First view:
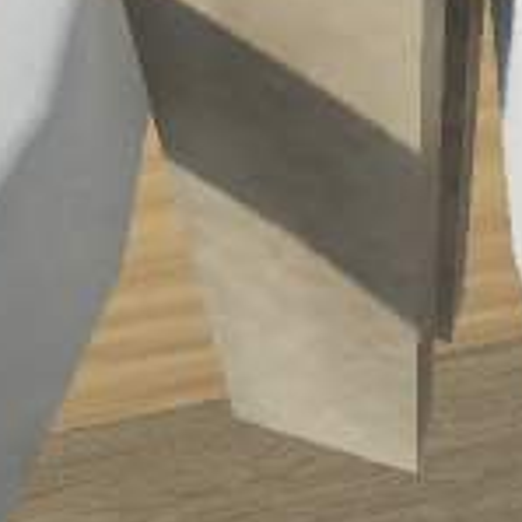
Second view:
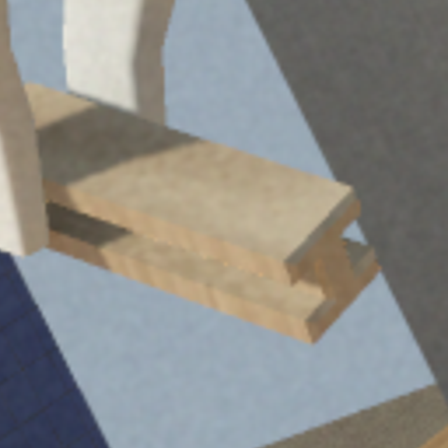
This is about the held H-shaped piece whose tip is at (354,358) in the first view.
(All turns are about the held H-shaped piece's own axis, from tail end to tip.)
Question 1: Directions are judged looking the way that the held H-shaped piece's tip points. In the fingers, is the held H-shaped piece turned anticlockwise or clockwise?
Clockwise
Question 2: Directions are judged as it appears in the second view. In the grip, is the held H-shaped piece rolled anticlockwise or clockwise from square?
Anticlockwise
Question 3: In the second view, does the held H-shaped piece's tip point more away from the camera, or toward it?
Toward
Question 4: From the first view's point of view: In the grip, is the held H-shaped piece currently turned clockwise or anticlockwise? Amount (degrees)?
17 deg clockwise
